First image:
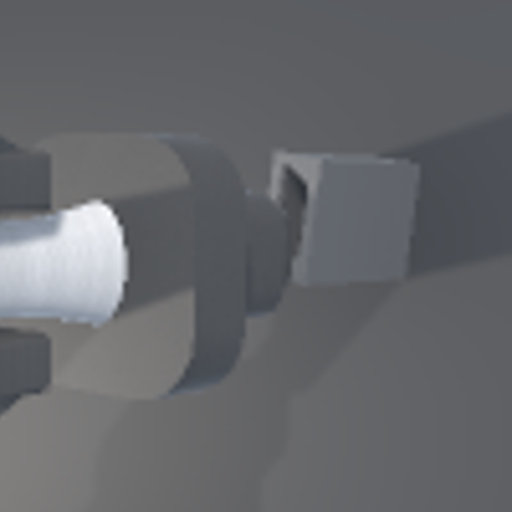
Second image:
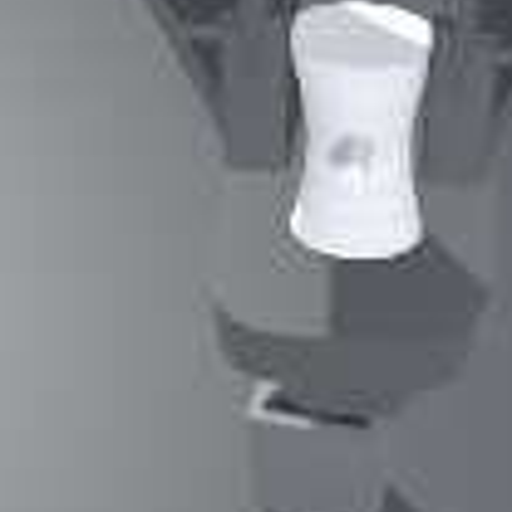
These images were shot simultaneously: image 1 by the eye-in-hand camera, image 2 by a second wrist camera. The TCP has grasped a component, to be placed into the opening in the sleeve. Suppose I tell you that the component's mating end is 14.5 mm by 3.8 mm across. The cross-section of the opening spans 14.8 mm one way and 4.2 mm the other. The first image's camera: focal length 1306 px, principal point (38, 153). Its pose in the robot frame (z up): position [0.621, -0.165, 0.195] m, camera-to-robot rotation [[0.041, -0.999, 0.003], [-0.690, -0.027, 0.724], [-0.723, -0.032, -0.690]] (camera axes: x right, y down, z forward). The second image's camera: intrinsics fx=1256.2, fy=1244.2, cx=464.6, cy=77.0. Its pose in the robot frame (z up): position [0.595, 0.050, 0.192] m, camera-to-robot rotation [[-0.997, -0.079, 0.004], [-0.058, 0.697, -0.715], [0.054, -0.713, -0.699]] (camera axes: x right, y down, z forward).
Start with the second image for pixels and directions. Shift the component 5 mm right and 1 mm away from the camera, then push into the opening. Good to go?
Not yet. That move goes the wrong way. Roll the component 8 deg clockwise, as seen from its rear end. Move the component 5 mm left and 1 mm away from the camera. Then push it straight in.
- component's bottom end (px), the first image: (280, 249)
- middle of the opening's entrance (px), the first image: (289, 217)
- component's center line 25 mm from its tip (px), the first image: (175, 257)
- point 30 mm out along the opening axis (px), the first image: (160, 218)
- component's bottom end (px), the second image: (351, 402)
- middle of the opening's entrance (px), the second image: (318, 403)
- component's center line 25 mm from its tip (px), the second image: (354, 301)
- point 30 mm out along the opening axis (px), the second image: (312, 281)
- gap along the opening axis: 1 mm
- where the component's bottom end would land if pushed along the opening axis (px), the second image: (351, 407)
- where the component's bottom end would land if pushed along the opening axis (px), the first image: (286, 249)
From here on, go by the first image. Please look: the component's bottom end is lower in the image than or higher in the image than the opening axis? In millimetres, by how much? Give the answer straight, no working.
5 mm lower
